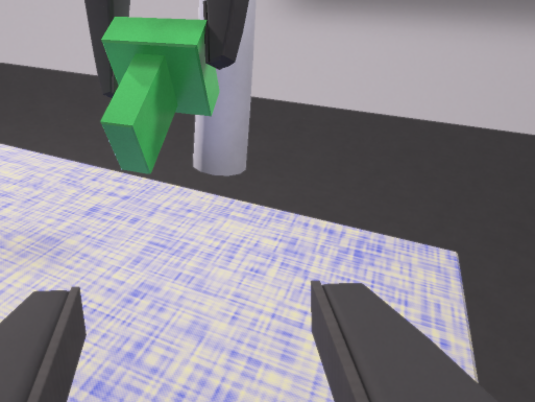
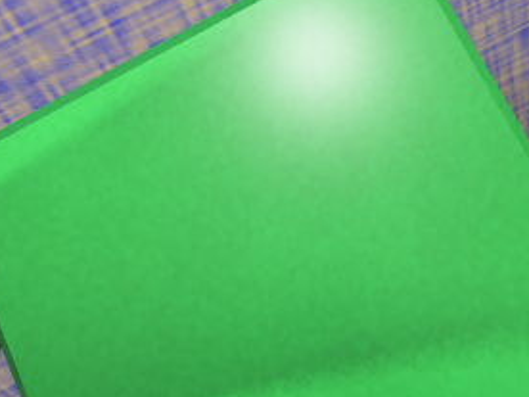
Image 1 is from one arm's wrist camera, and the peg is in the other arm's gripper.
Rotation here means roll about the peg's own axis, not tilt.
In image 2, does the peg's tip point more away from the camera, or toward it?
Away
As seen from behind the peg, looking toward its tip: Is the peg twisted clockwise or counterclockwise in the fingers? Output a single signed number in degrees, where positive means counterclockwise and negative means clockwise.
25
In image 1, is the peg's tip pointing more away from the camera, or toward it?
Toward
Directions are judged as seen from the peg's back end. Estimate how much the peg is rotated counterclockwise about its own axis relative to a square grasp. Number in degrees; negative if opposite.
25
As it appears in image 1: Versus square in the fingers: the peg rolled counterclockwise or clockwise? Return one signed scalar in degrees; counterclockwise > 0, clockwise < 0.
-25
